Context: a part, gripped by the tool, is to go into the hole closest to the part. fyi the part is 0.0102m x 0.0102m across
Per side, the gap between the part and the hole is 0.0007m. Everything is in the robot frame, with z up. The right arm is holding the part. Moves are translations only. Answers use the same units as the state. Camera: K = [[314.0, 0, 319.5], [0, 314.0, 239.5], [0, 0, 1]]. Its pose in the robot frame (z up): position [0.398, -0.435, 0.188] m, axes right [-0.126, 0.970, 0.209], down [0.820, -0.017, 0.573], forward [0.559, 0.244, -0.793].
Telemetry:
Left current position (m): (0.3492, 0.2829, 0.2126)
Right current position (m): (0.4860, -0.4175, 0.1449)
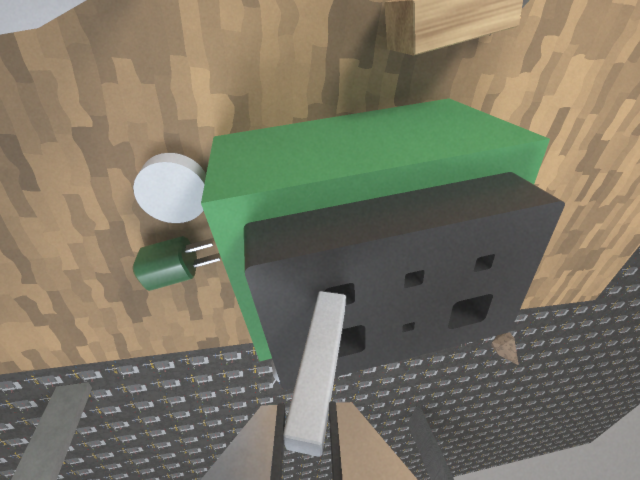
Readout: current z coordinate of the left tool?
0.2126
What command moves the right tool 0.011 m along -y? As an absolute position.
(0.4860, -0.4285, 0.1449)
